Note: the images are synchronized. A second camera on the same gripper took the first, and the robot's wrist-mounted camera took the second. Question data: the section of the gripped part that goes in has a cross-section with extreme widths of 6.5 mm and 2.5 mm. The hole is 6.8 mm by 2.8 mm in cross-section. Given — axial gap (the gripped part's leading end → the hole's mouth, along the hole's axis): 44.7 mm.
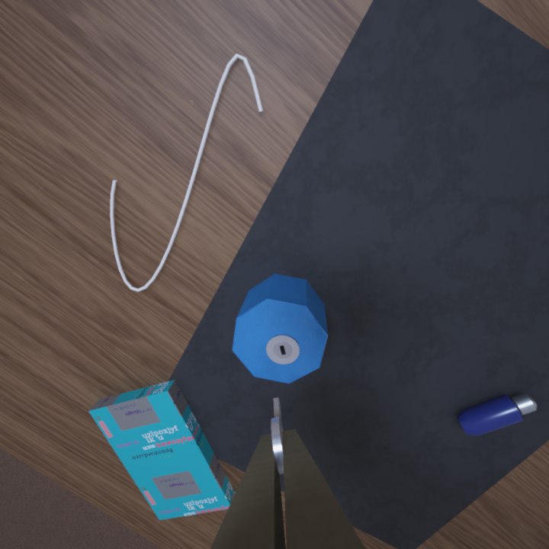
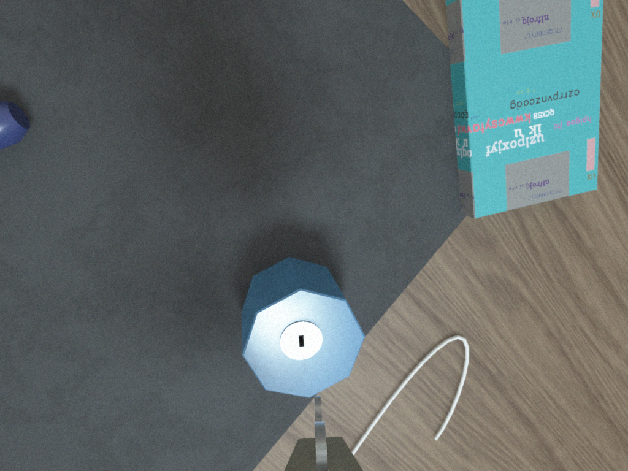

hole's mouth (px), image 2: (301, 341)
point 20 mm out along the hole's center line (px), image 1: (280, 368)
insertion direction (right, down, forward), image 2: [-0.17, -0.28, 0.95]

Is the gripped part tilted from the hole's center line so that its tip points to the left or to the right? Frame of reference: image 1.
left

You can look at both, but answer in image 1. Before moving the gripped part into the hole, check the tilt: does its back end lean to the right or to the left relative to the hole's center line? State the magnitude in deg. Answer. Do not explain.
7 degrees right
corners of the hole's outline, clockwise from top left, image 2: (298, 335), (303, 334), (304, 346), (299, 347)
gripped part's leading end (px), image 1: (276, 399)
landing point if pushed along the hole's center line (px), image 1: (283, 350)
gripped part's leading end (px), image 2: (317, 397)

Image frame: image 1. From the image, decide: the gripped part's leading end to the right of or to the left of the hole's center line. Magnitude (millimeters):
0.3 mm right
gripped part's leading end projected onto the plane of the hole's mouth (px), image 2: (301, 340)
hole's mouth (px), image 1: (282, 350)

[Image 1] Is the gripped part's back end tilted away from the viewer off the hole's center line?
no
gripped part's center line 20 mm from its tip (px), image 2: (319, 436)
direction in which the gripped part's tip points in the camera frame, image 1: [-0.04, -0.29, 0.96]
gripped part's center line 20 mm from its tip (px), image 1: (278, 428)
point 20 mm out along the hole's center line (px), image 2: (307, 363)

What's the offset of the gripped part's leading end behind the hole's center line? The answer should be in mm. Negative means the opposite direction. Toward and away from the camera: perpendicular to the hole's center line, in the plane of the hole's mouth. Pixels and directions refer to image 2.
-0.6

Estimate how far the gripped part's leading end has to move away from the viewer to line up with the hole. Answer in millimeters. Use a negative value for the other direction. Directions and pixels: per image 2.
0.6

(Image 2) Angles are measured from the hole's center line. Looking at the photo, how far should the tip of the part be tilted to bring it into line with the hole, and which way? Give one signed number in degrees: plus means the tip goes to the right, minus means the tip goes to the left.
-8°
